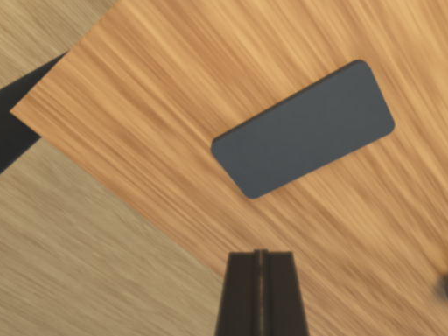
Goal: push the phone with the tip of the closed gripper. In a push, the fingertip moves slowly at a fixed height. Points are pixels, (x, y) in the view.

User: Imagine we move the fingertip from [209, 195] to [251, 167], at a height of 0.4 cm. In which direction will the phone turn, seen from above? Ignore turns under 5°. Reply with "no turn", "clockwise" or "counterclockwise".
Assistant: no turn
